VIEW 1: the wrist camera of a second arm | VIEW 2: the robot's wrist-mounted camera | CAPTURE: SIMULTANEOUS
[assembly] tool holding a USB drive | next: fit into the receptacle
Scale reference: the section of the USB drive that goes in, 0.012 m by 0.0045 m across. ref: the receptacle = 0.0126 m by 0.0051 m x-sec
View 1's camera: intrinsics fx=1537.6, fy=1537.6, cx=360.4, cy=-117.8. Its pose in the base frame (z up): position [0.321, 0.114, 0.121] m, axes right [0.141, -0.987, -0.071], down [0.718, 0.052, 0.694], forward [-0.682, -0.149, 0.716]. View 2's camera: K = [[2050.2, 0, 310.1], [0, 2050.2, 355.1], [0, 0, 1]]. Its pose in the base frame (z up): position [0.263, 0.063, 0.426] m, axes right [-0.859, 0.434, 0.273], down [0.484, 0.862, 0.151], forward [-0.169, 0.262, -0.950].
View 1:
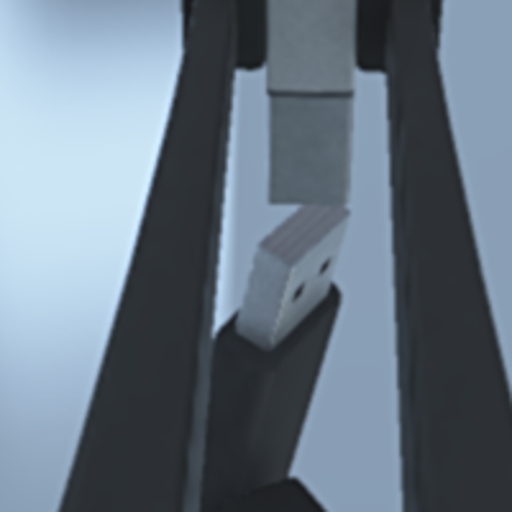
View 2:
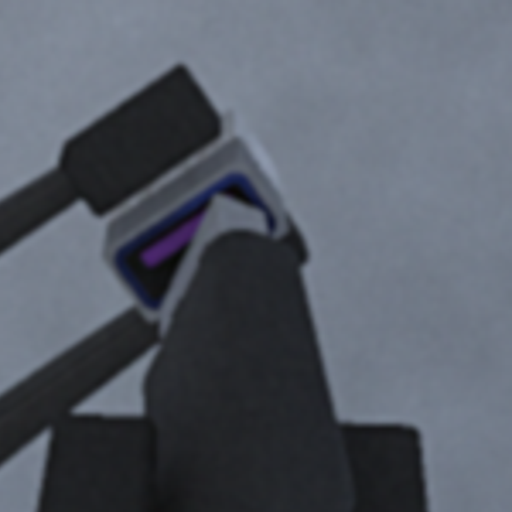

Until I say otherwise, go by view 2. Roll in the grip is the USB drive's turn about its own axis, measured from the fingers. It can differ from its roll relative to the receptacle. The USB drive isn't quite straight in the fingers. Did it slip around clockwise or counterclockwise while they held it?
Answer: It slipped around clockwise, 23 degrees.

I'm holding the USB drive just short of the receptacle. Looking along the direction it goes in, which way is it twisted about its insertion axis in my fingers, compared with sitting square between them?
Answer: Clockwise

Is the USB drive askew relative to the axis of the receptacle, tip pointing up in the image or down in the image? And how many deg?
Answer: Up, 12°

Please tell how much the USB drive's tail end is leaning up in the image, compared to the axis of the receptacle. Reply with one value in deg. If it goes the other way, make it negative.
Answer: -12

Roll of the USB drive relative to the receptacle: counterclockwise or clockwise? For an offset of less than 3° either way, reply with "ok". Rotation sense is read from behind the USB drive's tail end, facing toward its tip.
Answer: Counterclockwise

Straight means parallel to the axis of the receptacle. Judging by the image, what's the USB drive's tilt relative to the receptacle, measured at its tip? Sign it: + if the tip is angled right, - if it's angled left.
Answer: -3°

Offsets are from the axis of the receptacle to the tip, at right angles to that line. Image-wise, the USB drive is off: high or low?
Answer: High
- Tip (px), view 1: (305, 226)
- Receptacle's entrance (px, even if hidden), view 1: (308, 149)
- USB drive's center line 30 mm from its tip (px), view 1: (248, 431)
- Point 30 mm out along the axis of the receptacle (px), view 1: (304, 358)
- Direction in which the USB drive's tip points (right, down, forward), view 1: [0.23, -0.86, -0.45]
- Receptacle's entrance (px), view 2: (195, 241)
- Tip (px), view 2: (210, 263)
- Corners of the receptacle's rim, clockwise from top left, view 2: (120, 257), (237, 179), (269, 225), (153, 303)
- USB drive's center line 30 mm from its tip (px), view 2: (236, 439)
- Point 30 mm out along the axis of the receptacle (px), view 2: (195, 325)
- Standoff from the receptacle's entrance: 12 mm
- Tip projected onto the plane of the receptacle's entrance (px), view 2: (209, 233)
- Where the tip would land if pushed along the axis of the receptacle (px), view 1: (307, 139)

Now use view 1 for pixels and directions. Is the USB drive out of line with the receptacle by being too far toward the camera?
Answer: No
